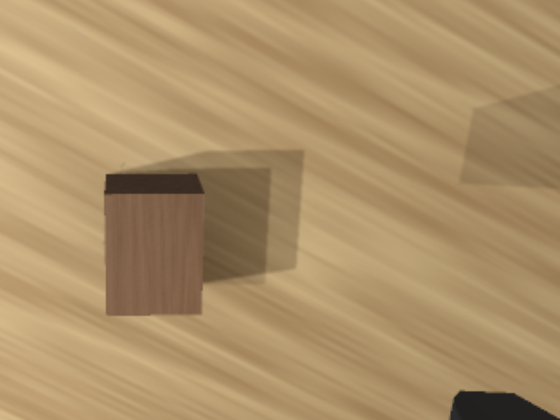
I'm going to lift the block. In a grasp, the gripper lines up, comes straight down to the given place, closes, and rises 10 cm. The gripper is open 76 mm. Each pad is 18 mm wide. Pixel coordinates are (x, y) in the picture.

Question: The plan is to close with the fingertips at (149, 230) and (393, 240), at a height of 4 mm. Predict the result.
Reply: A finger hits the block on the way in.
